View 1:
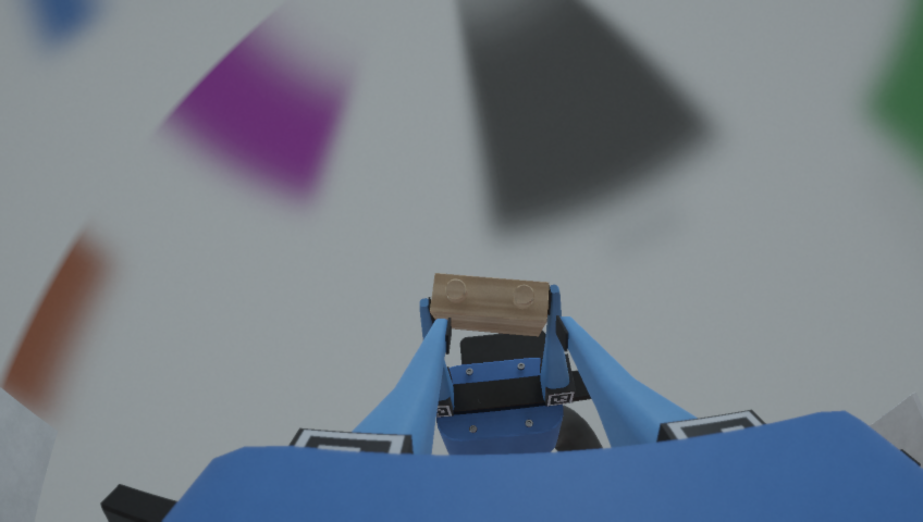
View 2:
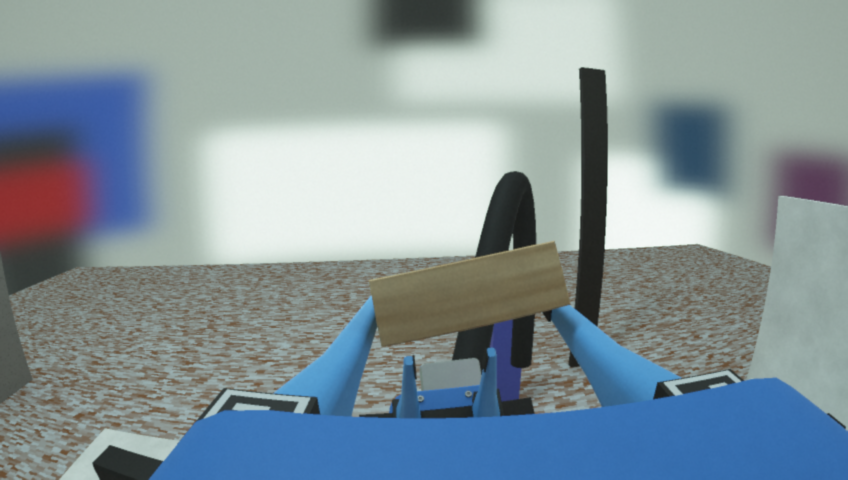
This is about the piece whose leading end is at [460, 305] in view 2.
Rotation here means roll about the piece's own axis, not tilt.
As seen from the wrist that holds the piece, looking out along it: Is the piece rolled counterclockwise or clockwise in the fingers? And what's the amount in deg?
Counterclockwise, 11 deg

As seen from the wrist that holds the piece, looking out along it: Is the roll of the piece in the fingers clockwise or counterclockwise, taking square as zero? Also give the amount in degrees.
Counterclockwise, 11 deg
